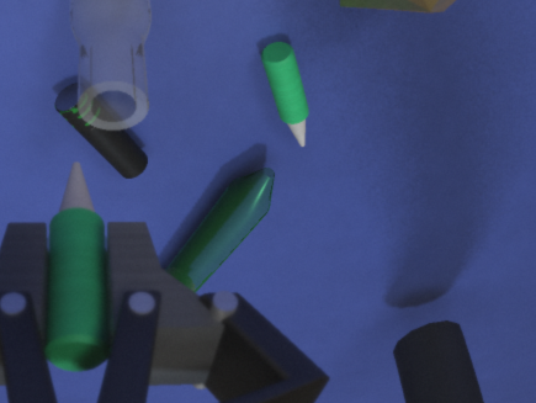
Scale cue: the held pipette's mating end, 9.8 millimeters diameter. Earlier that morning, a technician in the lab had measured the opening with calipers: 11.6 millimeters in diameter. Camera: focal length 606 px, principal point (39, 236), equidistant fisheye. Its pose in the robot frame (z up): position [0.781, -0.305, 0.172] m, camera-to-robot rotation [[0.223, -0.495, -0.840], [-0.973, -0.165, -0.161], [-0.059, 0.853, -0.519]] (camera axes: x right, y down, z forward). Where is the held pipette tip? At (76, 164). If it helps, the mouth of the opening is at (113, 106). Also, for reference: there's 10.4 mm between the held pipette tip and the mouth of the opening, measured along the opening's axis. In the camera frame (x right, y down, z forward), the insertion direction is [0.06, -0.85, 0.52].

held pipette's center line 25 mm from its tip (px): (77, 236)
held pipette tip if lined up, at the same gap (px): (114, 138)
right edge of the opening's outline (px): (136, 107)
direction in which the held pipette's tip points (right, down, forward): [0.04, -0.73, 0.69]

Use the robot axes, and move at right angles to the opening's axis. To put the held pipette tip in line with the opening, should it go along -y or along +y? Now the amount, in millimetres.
5.8 mm -y
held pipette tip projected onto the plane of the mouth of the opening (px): (77, 133)

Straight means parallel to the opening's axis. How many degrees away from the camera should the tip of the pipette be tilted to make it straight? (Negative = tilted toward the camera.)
-12°

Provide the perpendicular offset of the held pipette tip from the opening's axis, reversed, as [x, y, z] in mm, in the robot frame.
[12.7, -5.8, 0.0]

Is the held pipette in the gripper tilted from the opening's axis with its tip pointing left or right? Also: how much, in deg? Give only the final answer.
2° left

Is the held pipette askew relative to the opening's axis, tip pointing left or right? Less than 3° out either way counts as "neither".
neither

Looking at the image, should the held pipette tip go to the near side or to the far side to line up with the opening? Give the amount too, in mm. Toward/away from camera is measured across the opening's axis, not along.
10.5 mm to the near side

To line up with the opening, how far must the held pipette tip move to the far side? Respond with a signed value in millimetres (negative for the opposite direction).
-10.5

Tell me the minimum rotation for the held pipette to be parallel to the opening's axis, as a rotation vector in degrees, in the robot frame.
[2, -12, 0]

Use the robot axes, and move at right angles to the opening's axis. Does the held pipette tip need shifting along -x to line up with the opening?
no

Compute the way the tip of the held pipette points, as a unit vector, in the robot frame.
[-0.21, -0.03, -0.98]
